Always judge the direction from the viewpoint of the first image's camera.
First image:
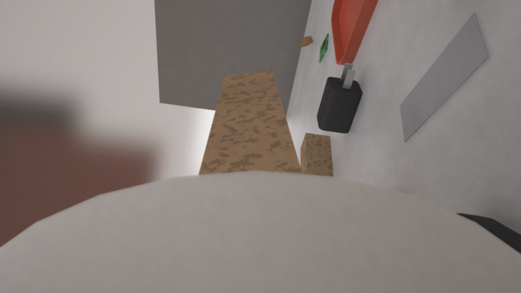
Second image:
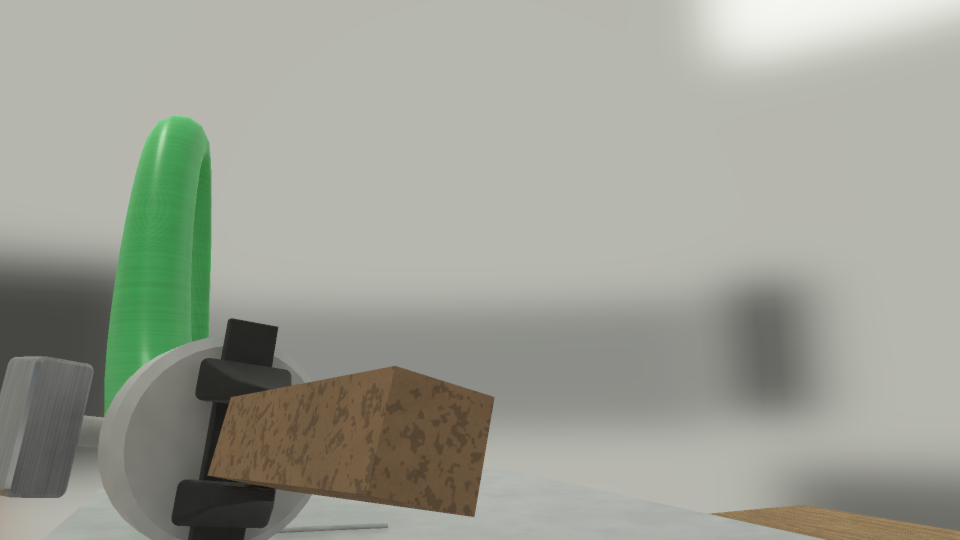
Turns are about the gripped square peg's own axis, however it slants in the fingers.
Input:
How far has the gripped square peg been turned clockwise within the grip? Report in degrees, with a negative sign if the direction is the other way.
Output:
-7.2
